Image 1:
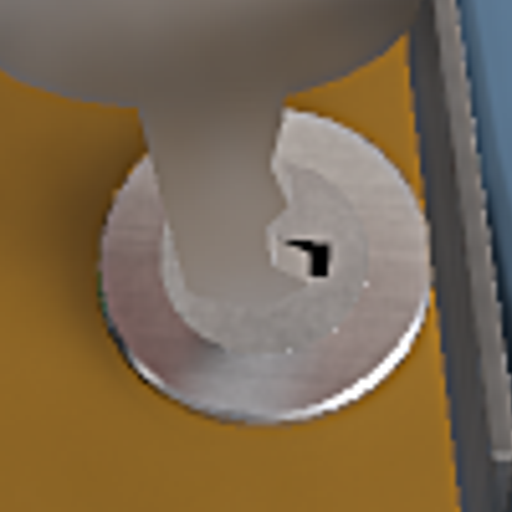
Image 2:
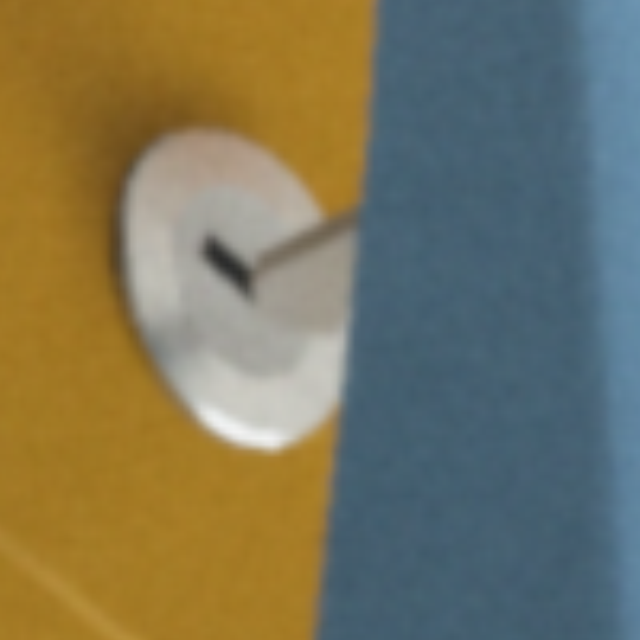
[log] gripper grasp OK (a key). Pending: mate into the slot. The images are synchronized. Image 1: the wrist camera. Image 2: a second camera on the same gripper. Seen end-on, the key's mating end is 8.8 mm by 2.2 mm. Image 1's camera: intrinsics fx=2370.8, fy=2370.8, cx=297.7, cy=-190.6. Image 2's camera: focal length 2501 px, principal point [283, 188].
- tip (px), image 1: [255, 290]
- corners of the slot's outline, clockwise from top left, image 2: [208, 229], [291, 306], [282, 332], [198, 255]
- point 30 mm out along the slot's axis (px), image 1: [254, 52]
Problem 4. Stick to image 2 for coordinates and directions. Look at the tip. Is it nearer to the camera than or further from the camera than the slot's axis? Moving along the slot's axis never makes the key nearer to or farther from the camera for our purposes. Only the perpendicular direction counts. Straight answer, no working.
nearer
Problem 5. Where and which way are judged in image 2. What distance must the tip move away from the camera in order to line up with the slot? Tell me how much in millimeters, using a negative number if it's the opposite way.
+3.7
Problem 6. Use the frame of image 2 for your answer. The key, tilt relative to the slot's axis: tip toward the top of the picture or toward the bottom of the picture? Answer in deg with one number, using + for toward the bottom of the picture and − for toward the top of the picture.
+3
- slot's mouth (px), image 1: [264, 255]
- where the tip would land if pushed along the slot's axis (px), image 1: [256, 315]
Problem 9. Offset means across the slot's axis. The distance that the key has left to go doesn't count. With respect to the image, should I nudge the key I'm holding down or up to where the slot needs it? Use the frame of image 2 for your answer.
up
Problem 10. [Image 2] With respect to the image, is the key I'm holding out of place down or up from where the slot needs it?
down
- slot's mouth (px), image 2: [245, 281]
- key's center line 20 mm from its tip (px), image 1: [227, 159]
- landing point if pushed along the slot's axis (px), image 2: [228, 327]
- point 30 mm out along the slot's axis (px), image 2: [573, 149]
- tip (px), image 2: [271, 310]
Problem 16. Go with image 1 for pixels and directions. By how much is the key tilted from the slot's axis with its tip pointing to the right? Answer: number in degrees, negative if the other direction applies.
+3
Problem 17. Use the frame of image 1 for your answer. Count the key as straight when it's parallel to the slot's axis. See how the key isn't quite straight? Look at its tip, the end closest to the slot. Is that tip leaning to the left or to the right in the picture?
Right
